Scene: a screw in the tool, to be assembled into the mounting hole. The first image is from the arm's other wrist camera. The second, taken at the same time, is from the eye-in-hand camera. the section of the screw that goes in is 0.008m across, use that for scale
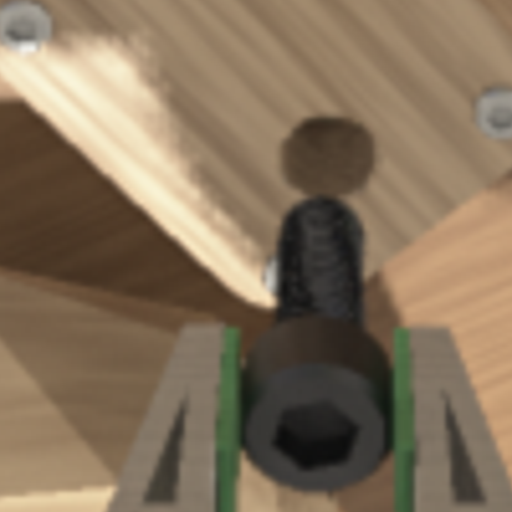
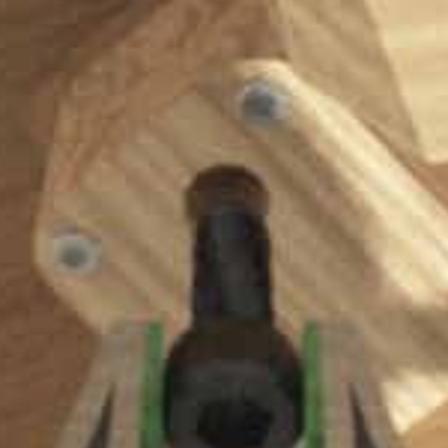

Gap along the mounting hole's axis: 10 mm
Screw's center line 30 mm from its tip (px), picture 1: (315, 426)
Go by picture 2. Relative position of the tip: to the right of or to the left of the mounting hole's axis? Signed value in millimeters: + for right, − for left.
+1
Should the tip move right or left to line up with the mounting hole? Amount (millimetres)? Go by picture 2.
Left, 1 mm
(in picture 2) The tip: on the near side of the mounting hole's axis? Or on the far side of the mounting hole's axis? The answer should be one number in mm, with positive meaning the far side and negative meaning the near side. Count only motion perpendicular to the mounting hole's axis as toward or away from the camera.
-2
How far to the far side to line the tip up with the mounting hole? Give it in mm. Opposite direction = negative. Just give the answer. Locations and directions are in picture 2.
+2
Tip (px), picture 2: (231, 237)
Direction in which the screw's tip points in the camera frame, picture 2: [-0.01, -0.48, 0.88]
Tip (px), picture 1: (321, 231)
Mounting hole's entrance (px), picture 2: (227, 204)
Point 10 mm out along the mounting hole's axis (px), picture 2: (226, 253)
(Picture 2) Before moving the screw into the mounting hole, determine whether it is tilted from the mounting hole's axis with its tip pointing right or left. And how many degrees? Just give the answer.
Left, 1°
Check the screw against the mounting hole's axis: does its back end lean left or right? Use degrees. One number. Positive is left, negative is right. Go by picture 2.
-1
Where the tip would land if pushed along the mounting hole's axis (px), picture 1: (322, 178)
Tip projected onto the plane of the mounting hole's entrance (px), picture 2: (232, 188)
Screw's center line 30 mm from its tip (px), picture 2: (233, 416)
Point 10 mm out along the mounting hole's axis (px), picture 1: (327, 213)
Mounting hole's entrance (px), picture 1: (327, 160)
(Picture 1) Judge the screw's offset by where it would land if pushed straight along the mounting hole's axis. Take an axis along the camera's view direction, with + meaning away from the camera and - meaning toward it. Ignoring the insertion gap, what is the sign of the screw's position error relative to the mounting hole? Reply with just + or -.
+
